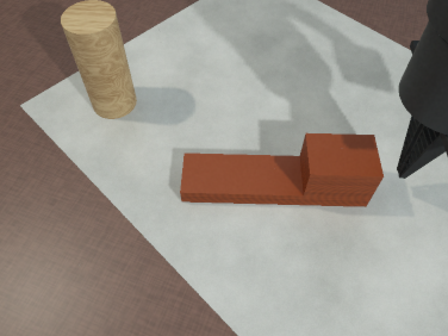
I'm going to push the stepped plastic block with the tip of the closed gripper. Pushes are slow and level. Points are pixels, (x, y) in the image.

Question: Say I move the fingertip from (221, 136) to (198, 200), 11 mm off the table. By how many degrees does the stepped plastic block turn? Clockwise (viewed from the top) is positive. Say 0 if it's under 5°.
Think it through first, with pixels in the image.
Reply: In the image, it goes mostly down.
The center of mass is at (299, 173). Projected to the push's height, it's at (298, 178).
The push's line passes left of the center of mass.
Pushing down, left of the center of mass, turns it counterclockwise.
Answer: -26
